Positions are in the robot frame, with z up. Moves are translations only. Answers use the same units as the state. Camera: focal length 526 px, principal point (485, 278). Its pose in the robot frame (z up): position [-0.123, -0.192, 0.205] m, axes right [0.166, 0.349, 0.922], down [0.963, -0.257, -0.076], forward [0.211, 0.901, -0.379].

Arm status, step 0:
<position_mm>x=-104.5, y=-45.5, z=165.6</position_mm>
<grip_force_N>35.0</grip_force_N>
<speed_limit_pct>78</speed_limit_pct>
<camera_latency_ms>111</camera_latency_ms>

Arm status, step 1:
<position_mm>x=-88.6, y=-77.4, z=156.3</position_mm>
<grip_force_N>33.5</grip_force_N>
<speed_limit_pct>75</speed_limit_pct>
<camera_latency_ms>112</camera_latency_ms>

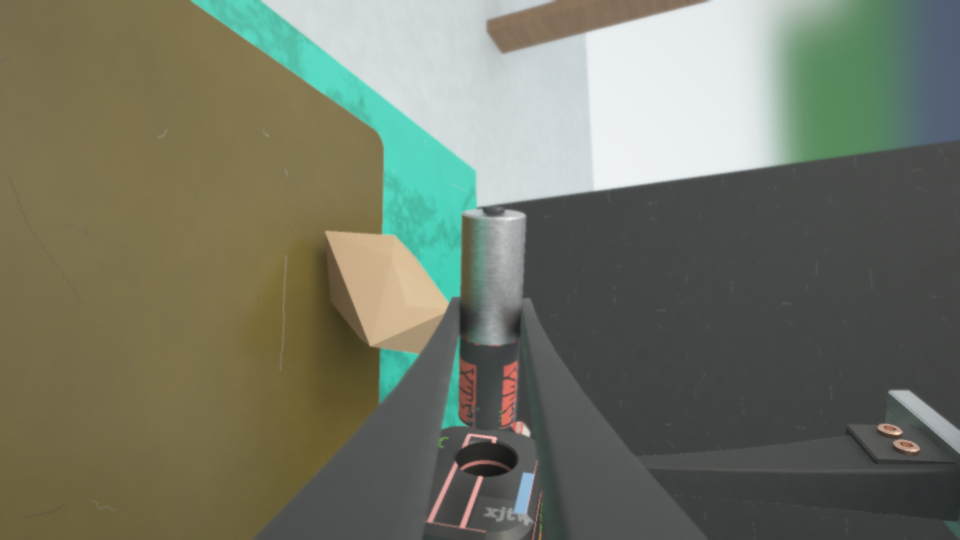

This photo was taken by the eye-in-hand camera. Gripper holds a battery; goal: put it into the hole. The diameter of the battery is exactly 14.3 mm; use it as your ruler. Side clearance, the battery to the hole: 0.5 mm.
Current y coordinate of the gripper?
-77.4
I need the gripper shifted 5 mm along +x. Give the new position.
x=-83.6, y=-77.4, z=156.3
